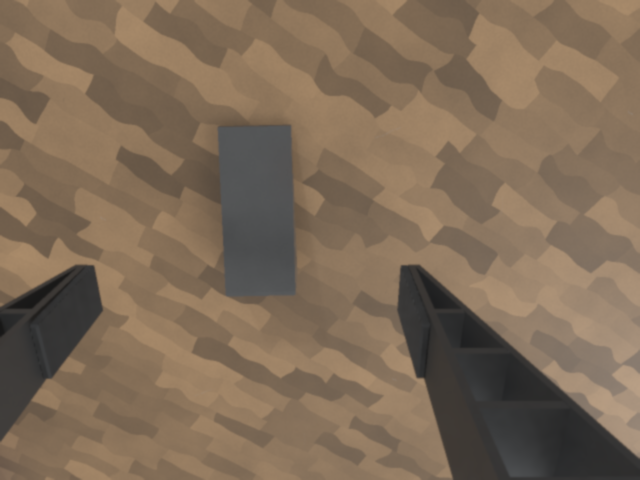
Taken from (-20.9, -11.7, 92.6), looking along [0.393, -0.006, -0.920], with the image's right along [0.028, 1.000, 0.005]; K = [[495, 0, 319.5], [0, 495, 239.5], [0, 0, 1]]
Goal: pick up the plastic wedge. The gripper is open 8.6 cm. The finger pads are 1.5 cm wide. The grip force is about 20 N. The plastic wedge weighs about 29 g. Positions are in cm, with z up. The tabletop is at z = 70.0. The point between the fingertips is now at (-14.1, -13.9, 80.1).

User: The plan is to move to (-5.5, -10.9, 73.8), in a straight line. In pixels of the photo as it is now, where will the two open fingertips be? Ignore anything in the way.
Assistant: (254, 384) and (436, 383)

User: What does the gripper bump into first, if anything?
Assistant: Nothing
